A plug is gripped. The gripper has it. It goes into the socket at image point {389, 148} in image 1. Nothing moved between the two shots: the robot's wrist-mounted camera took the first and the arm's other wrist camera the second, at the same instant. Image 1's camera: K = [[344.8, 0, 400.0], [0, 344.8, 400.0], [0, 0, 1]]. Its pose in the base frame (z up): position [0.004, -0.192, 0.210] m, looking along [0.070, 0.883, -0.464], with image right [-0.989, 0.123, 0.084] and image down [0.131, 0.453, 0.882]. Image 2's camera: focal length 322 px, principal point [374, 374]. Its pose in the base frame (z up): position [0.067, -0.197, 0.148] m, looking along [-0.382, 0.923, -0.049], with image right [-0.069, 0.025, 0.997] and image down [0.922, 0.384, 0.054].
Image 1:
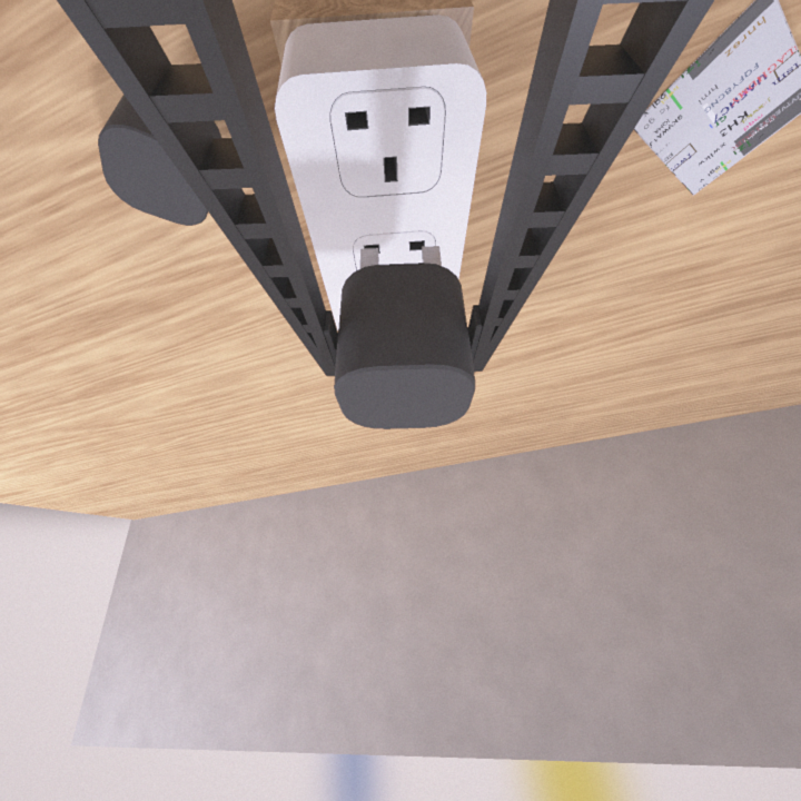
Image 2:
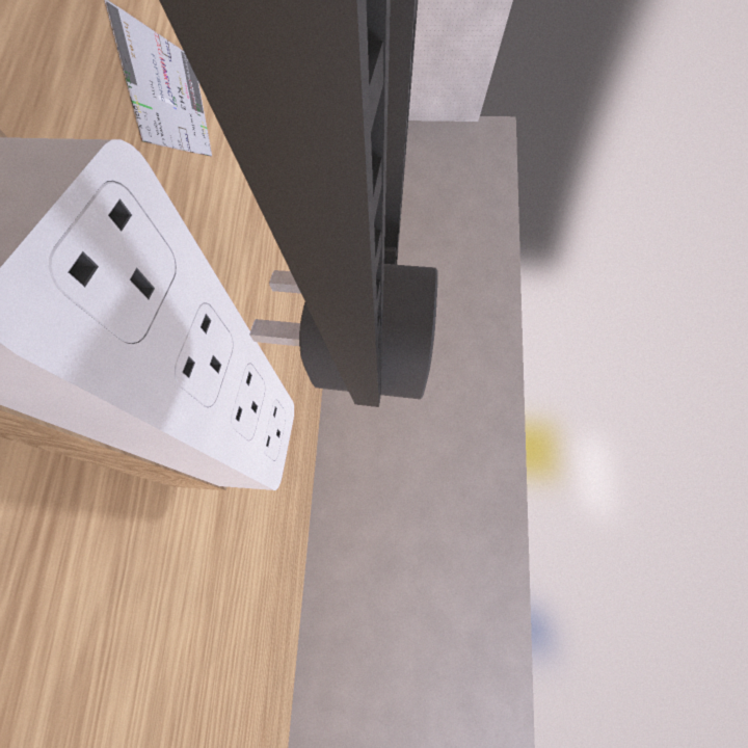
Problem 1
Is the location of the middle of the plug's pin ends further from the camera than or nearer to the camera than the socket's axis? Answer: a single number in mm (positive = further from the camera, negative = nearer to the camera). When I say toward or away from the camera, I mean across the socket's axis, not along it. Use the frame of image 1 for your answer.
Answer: +24.8
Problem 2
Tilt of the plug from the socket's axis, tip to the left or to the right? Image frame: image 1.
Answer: Right
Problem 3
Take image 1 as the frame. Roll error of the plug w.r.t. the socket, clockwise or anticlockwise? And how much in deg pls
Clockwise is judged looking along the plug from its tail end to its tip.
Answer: 0.0 deg
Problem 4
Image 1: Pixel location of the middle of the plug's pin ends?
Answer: [400, 272]
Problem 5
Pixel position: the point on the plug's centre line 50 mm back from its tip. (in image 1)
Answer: [404, 382]
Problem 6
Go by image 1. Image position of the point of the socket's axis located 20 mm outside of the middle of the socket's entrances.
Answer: [393, 179]
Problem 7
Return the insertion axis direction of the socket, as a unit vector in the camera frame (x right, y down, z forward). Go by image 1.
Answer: [-0.08, -0.88, 0.46]
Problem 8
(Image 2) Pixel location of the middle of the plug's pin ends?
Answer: [271, 321]
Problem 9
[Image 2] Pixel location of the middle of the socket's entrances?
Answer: [126, 266]
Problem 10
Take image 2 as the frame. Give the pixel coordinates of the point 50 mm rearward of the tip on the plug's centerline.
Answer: [407, 333]
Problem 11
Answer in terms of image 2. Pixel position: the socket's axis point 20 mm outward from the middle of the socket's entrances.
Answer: [190, 269]
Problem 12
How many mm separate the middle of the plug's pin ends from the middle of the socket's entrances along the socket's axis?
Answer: 37.5 mm
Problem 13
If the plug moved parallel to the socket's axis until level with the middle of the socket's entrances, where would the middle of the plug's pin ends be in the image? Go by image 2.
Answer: [173, 316]
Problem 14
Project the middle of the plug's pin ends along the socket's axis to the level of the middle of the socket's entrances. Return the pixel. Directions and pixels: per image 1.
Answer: [393, 211]
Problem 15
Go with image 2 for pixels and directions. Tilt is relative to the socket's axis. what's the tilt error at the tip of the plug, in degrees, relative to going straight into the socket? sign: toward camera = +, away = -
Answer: -2.7°
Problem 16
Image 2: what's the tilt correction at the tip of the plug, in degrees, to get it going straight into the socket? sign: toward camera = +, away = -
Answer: +2.7°
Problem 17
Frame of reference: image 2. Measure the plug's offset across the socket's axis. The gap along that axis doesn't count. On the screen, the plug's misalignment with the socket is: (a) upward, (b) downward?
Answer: (b) downward
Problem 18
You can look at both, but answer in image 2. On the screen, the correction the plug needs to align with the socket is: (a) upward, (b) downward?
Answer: (a) upward
